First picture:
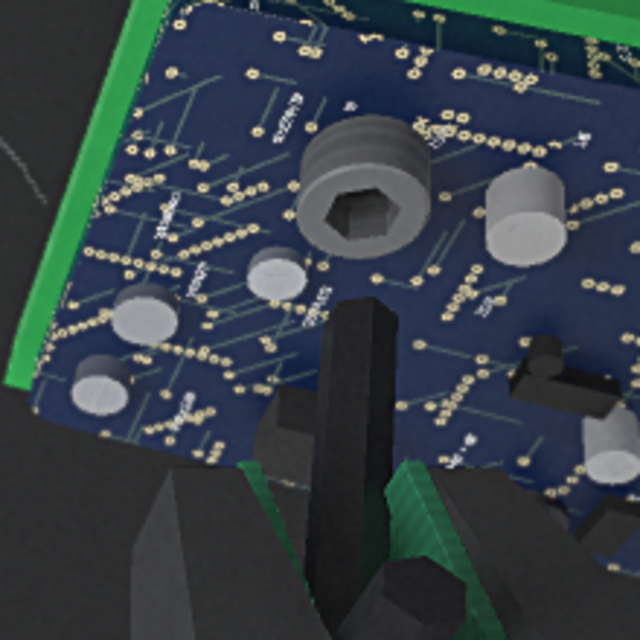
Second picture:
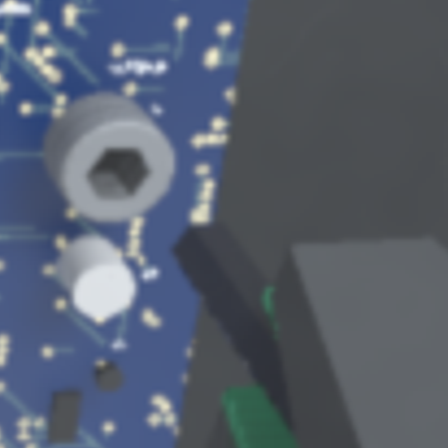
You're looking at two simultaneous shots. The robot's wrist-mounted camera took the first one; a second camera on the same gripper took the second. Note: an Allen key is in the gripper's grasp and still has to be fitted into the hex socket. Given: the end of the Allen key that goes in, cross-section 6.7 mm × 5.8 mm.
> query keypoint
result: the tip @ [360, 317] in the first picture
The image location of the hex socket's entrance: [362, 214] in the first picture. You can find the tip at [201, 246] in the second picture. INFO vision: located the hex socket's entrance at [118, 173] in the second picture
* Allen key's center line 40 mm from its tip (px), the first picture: [341, 633]
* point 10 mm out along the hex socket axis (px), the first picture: [358, 274]
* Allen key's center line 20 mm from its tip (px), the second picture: [269, 341]
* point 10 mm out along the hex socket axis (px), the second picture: [144, 210]
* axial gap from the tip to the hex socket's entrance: 0.0202 m
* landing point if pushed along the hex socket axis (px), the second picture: [143, 168]
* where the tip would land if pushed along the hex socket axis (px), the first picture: [367, 192]

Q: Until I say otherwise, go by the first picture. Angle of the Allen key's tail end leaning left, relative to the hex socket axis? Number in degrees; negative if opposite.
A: 0

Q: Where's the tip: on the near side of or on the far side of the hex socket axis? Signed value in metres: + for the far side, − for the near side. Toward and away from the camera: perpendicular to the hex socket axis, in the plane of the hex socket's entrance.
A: -0.0029

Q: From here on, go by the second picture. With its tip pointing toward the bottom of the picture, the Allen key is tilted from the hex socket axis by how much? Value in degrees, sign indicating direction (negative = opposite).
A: 0
